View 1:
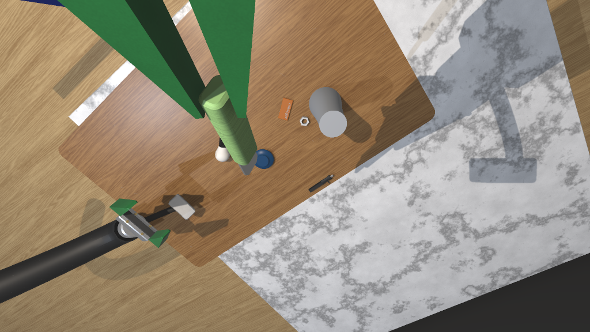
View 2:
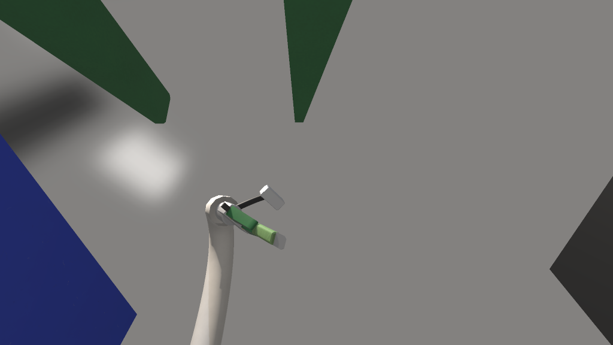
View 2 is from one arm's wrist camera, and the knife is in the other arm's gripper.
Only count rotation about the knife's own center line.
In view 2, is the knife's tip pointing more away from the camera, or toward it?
Toward
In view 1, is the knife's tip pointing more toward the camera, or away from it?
Away
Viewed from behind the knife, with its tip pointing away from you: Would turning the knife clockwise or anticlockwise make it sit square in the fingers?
Anticlockwise
